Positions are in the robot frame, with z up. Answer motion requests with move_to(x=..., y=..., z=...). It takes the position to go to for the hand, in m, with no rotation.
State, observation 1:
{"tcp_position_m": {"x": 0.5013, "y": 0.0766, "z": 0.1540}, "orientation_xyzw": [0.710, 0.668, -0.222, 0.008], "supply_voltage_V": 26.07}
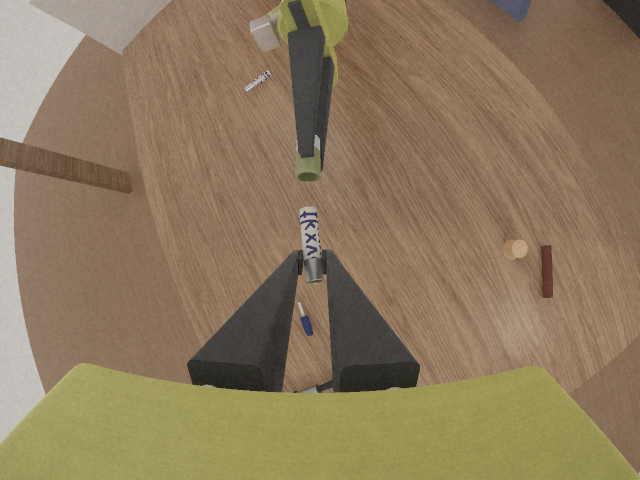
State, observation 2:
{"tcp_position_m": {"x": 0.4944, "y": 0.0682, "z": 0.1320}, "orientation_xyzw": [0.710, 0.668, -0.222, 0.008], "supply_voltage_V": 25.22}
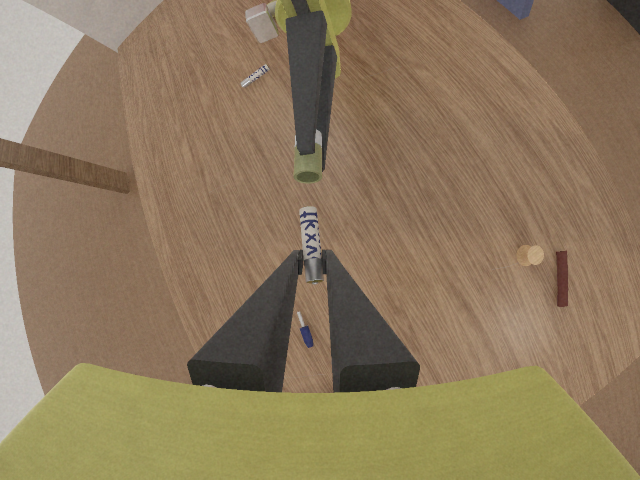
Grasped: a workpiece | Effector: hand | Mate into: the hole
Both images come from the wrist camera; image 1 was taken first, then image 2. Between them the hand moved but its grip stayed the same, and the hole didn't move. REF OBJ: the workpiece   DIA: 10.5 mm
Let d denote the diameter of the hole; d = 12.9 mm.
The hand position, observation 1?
{"x": 0.5013, "y": 0.0766, "z": 0.1540}

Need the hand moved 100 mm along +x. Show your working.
Now at {"x": 0.4944, "y": 0.0682, "z": 0.1320}
Move by {"x": 0.1000, "y": 0.0000, "z": 0.0000}
x: 0.4944 + 0.1000 = 0.5944
y: 0.0682 + 0.0000 = 0.0682
z: 0.1320 + 0.0000 = 0.1320
Answer: move_to(x=0.5944, y=0.0682, z=0.1320)
